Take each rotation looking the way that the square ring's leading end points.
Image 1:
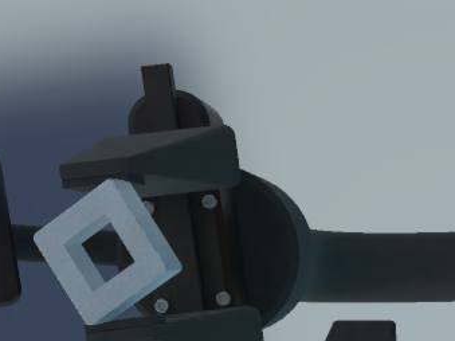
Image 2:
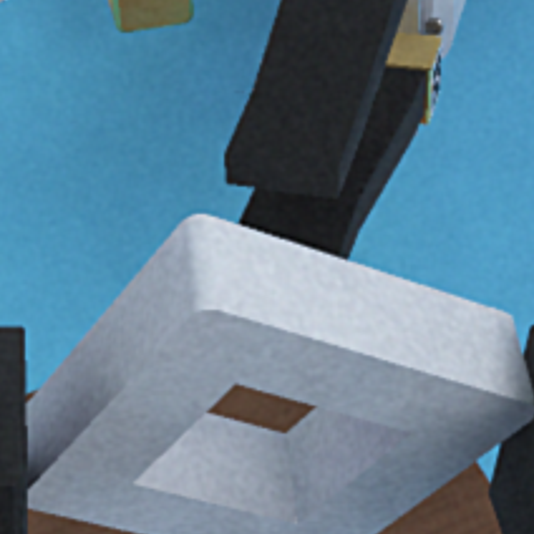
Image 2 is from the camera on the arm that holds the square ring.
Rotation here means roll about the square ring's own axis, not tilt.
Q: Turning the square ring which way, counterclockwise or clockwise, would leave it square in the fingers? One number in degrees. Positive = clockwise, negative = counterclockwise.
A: -26

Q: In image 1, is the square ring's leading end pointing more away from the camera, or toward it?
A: Toward
